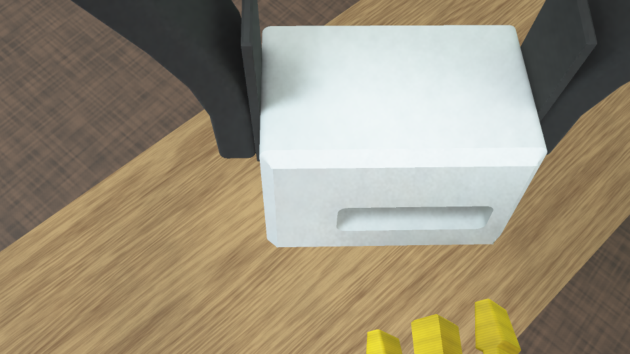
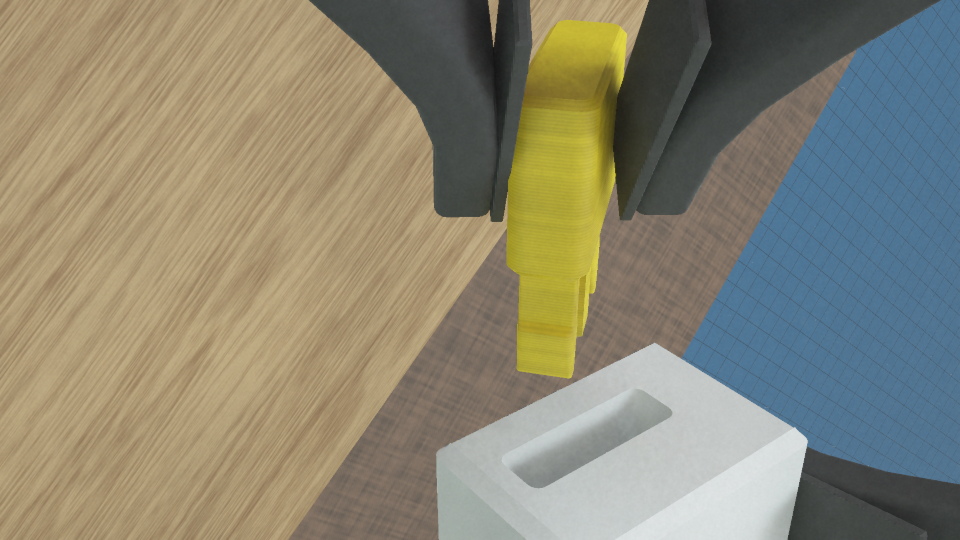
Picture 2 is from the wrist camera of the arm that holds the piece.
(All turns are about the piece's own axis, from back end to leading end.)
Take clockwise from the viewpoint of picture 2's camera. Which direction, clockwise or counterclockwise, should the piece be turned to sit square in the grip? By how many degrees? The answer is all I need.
Counterclockwise, 16.7°
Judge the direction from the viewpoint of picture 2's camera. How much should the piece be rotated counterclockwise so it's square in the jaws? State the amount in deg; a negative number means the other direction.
16.7
